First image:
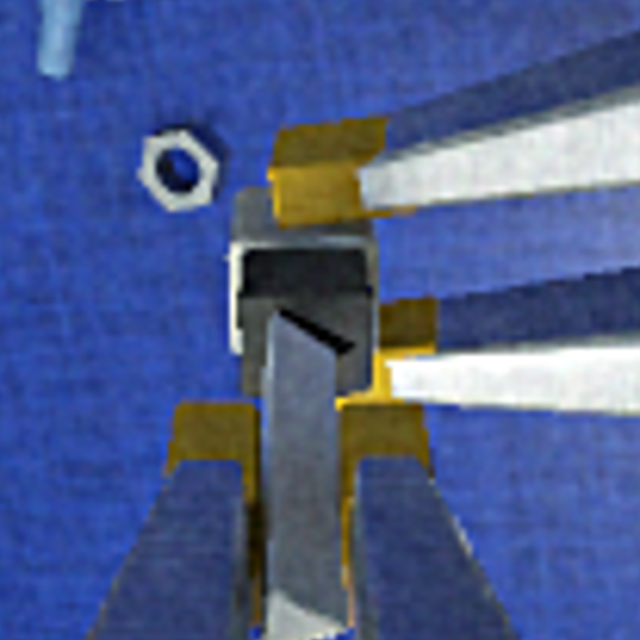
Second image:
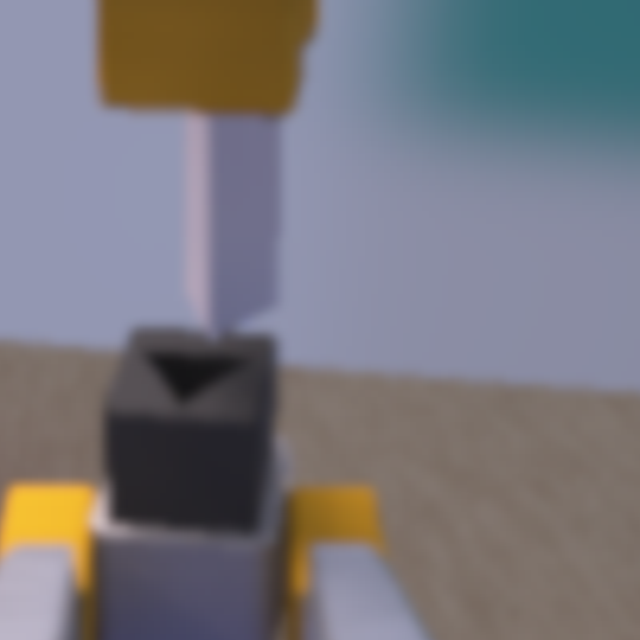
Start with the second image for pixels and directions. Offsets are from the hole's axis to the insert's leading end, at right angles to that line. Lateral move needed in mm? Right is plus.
-3.2 mm

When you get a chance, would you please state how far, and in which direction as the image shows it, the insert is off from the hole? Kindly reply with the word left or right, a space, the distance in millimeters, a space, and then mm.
right 3.2 mm

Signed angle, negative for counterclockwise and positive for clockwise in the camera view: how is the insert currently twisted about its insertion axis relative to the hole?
7.9°

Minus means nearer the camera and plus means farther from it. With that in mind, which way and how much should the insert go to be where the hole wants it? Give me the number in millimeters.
-1.3 mm
